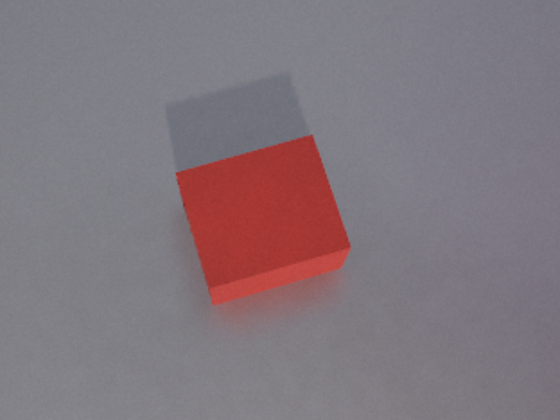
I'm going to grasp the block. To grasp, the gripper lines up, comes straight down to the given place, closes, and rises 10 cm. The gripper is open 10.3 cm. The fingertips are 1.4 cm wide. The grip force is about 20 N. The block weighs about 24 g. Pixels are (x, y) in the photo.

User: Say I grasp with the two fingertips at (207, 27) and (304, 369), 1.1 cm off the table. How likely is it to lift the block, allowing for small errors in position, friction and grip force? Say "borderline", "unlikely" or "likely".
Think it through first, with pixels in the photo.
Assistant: Way in: clear.
The fingers overlap it by 1.0 cm from their tips.
Width at the pads: 3.2 cm
Once gripped, the pads press on it head-on.
Weight: about 24 g
Center of mass: (261, 222), 0.0 cm horizontally from the middle of where it's gripped
The pads can hold that.
Answer: likely
